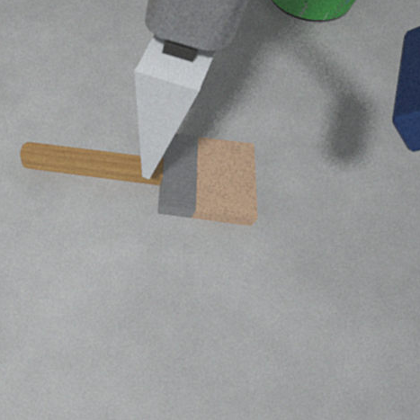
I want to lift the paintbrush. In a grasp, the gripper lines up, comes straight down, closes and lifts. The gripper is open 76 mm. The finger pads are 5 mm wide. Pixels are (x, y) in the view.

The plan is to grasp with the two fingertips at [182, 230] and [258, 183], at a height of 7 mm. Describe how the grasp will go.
It slips out as the fingers close.
